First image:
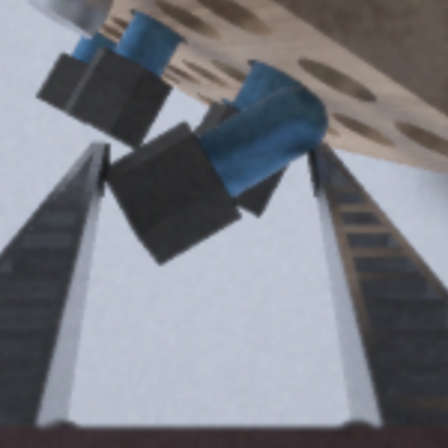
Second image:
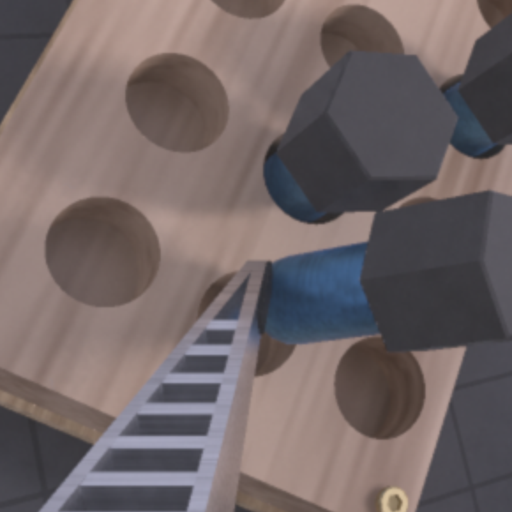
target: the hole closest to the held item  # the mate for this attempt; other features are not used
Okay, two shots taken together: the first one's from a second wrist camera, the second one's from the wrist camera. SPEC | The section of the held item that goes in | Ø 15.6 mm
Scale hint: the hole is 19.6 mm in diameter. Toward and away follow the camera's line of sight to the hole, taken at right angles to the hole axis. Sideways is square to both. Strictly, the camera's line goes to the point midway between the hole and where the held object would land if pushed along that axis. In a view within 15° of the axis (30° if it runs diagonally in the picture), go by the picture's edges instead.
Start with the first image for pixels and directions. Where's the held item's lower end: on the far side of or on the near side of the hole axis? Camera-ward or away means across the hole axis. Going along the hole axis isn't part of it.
far side

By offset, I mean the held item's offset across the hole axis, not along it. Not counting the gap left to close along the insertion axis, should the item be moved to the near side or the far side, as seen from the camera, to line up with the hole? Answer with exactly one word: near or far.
near
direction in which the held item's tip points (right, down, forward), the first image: [0.86, -0.50, 0.03]
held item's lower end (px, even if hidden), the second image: [261, 305]

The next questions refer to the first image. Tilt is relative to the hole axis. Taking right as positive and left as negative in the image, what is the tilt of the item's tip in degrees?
31.0°
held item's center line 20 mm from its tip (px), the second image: [357, 290]
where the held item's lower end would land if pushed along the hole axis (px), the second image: [250, 311]
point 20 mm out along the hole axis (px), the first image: [294, 159]
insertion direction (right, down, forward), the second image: [-0.48, 0.25, 0.84]
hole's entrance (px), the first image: [336, 80]
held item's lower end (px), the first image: [322, 103]
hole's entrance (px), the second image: [249, 322]
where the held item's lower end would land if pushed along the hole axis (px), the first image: [334, 81]
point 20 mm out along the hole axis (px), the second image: [292, 301]

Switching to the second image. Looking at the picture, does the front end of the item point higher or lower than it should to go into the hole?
higher

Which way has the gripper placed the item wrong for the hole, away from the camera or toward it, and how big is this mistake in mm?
Away from the camera, 1.2 mm.

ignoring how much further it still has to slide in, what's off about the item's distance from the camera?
it's too far

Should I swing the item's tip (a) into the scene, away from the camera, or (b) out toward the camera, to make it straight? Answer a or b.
a
